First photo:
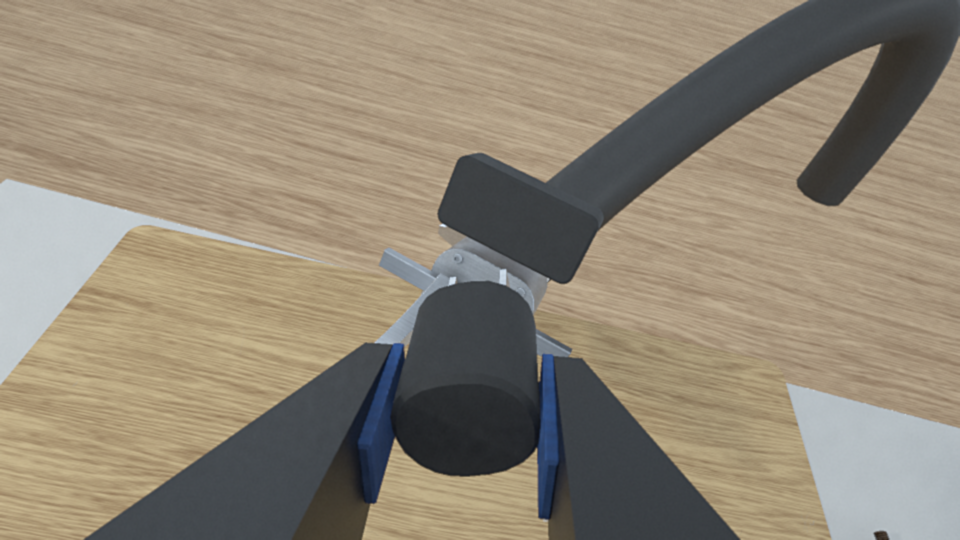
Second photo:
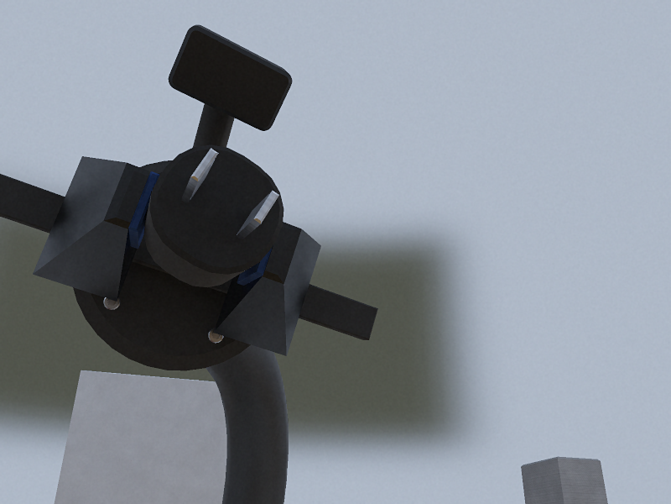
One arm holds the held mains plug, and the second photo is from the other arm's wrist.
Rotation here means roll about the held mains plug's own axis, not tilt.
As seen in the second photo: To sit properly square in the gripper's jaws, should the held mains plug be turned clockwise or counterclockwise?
Counterclockwise
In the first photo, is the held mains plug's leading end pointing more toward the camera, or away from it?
Away
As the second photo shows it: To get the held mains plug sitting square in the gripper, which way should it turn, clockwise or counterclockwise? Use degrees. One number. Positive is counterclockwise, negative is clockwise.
13
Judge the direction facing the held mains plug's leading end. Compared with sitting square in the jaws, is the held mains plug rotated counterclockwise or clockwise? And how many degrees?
Clockwise, 13°
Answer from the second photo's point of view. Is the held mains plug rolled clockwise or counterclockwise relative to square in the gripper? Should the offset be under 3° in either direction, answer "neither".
Clockwise
